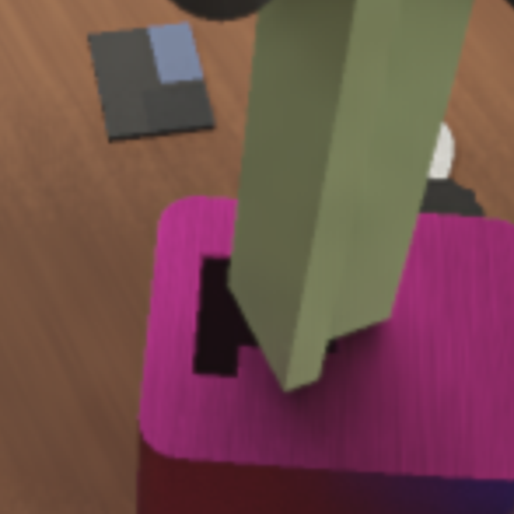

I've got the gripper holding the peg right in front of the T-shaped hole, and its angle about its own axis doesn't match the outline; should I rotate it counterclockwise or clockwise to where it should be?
Rotate it 27° clockwise.
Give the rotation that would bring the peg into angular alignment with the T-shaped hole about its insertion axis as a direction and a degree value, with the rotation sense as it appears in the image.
clockwise 27 deg
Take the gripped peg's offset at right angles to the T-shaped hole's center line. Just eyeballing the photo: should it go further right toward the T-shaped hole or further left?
It should go further left.
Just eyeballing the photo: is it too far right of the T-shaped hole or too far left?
It's too far right.
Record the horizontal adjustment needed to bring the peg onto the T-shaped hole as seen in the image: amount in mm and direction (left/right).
6.8 mm left
